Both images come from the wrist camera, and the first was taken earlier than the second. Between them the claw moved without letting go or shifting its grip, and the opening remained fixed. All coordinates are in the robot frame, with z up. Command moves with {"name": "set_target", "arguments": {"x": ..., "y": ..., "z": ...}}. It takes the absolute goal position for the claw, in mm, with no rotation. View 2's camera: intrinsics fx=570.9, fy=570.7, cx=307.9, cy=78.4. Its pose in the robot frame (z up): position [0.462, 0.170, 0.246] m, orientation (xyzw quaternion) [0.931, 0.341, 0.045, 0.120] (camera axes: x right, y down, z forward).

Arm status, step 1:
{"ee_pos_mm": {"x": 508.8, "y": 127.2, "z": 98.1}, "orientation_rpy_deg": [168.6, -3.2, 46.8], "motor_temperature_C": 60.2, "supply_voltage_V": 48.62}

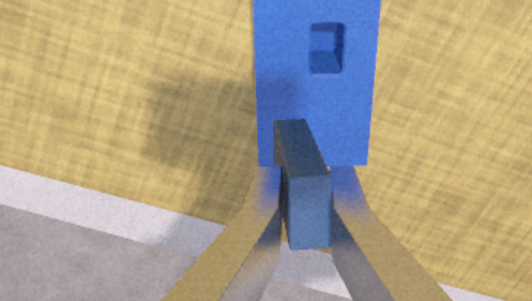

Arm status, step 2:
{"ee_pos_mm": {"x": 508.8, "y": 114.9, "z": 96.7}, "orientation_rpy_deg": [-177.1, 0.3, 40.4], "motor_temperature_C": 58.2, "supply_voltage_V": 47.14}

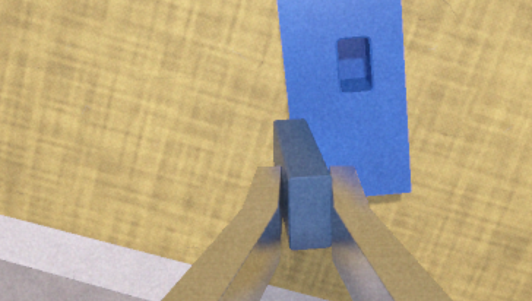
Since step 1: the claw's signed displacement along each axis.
{"x": 0.0, "y": -12.3, "z": -1.4}

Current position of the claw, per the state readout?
{"x": 508.8, "y": 114.9, "z": 96.7}

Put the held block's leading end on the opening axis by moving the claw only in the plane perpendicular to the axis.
{"name": "set_target", "arguments": {"x": 515.3, "y": 145.6, "z": 96.7}}

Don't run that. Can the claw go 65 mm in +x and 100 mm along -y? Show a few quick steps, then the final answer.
Now at {"x": 508.8, "y": 114.9, "z": 96.7}
Move by {"x": 65.0, "y": -100.0, "z": 0.0}
x: 508.8 + 65.0 = 573.8
y: 114.9 - 100.0 = 14.9
z: 96.7 + 0.0 = 96.7
=> {"name": "set_target", "arguments": {"x": 573.8, "y": 14.9, "z": 96.7}}
